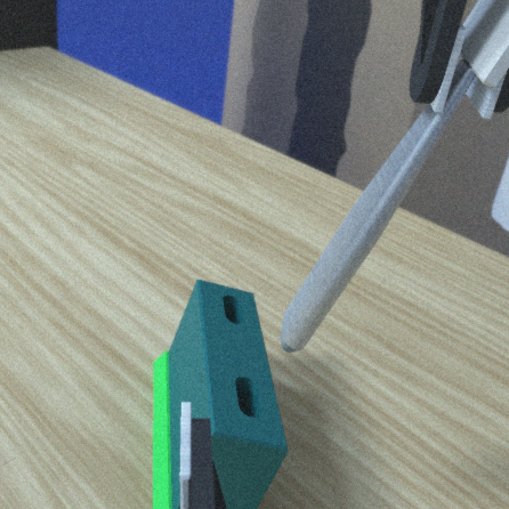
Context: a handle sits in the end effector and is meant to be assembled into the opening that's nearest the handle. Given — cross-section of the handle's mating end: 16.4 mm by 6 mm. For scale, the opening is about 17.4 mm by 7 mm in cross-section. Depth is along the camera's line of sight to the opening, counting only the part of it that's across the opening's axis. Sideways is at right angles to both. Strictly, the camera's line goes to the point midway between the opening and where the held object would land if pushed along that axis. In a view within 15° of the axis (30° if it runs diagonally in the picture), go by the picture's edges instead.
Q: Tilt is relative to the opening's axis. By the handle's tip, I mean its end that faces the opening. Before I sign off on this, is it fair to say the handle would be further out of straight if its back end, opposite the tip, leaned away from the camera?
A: No
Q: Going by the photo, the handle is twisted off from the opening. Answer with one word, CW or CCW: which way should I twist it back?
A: CCW
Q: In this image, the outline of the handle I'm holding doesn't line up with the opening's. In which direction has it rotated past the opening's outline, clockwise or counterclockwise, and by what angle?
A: Clockwise, 9°.
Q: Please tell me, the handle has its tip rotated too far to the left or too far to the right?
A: Too far to the left.
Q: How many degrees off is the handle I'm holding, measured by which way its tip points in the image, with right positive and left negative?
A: -6°
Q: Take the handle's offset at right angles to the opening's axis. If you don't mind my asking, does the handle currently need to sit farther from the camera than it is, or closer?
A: farther
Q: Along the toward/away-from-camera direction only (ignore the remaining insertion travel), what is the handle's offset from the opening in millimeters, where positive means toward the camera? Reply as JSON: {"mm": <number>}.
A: {"mm": 5.8}
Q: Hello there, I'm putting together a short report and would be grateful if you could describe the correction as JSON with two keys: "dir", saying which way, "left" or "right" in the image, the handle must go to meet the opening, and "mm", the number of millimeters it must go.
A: {"dir": "left", "mm": 2.9}
